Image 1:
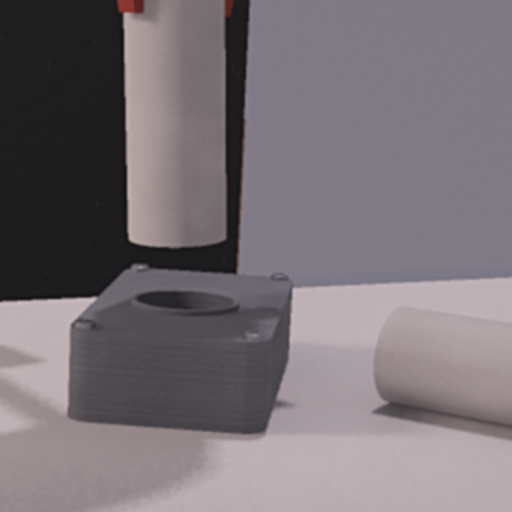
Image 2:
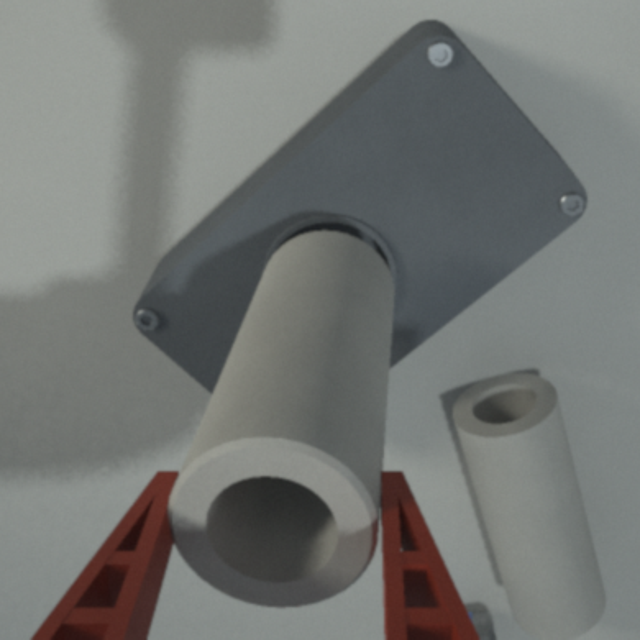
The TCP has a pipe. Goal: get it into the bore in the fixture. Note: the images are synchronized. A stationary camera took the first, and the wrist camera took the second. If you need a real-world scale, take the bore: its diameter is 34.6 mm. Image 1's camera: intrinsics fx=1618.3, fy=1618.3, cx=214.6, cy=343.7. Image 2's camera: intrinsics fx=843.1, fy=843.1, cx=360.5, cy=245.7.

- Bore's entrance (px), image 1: (185, 300)
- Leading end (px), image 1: (177, 237)
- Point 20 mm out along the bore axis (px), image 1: (187, 243)
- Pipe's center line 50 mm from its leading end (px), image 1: (175, 94)
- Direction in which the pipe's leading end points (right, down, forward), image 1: [0.01, 0.97, 0.25]
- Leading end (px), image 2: (327, 292)
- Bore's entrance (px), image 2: (330, 279)
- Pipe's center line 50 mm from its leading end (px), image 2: (302, 399)
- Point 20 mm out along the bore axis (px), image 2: (327, 311)
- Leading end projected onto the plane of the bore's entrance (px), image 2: (330, 259)
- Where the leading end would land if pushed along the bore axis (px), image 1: (174, 297)

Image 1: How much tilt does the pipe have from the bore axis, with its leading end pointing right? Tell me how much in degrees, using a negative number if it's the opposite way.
3

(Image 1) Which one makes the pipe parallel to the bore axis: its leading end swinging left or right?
Left

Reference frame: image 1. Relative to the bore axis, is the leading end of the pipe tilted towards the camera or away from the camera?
Away

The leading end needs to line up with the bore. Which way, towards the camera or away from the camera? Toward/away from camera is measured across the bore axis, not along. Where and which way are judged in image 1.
Towards
